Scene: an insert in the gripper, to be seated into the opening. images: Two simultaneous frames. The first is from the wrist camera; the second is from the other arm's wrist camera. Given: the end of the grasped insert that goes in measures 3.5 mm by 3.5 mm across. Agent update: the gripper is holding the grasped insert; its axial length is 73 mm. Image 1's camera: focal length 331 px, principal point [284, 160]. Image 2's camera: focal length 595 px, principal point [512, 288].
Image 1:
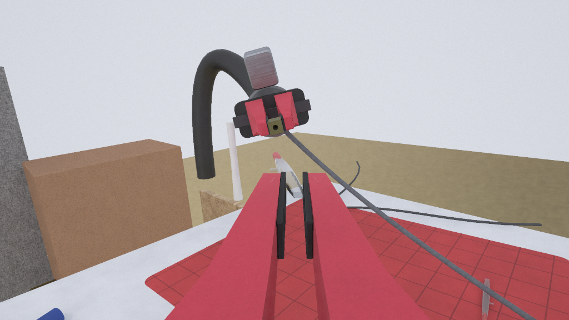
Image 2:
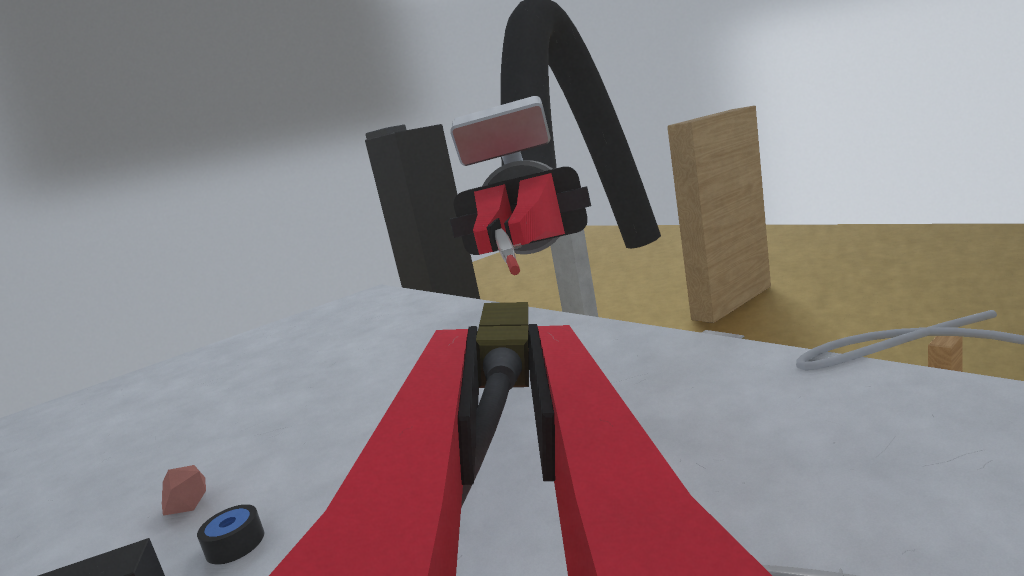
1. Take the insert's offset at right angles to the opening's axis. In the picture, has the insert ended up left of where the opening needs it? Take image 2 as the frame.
No
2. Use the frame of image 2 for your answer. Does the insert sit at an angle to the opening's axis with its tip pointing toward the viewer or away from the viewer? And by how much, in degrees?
1.4° toward
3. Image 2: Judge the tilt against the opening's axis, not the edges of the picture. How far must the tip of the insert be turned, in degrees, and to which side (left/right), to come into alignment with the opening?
7.1 degrees, left
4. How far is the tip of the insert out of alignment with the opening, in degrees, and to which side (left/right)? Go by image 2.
7.1 degrees, right
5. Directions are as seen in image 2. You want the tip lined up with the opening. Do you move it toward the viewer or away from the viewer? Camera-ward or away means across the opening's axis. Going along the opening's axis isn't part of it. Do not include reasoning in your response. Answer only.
toward
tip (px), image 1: [275, 154]
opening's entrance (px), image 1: [275, 127]
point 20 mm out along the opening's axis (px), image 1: [275, 131]
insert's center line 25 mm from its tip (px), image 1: [281, 164]
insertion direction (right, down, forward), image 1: [-0.01, -0.23, 0.97]
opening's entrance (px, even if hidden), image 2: [506, 323]
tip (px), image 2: [515, 270]
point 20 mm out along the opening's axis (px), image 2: [509, 297]
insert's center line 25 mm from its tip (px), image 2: [508, 254]
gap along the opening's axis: 70 mm
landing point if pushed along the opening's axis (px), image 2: [508, 347]
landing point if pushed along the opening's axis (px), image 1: [277, 135]
